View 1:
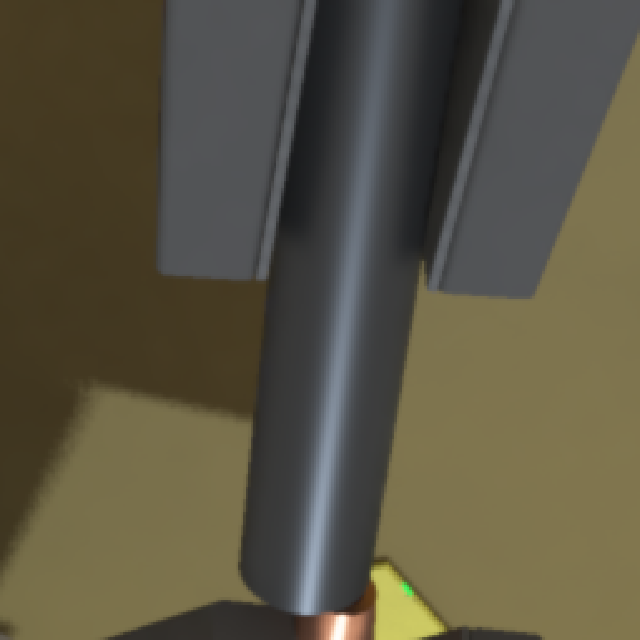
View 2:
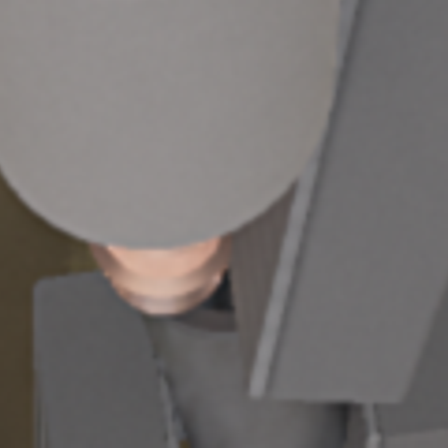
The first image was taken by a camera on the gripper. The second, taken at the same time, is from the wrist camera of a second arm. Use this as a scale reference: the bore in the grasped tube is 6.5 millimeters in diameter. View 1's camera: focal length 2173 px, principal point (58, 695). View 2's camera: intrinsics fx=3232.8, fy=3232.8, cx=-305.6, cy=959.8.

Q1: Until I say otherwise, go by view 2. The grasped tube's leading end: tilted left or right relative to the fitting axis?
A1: Left

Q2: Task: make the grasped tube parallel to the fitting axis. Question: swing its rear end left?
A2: Yes

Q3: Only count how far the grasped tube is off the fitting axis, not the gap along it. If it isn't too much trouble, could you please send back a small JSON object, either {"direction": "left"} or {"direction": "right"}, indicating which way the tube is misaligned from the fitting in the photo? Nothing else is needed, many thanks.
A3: {"direction": "right"}

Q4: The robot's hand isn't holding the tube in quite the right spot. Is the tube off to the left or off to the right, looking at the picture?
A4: It's off to the right.

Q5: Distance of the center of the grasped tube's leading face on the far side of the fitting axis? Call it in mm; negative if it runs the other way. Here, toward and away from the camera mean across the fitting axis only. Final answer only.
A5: +1

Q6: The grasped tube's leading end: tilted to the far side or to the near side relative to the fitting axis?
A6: Near side

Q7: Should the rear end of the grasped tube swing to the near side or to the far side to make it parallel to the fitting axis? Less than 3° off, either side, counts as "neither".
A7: Near side
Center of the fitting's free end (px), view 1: (342, 589)
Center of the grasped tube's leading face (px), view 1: (304, 571)
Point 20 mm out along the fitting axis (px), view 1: (398, 368)
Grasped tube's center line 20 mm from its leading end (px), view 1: (336, 329)
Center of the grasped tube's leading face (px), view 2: (227, 232)
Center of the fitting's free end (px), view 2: (166, 257)
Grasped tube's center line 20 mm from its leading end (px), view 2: (248, 330)
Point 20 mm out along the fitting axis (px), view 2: (175, 391)
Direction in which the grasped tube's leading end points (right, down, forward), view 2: [-0.21, -0.01, -0.98]
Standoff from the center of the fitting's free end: 1 mm
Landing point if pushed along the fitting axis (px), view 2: (227, 228)
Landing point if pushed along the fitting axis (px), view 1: (303, 577)
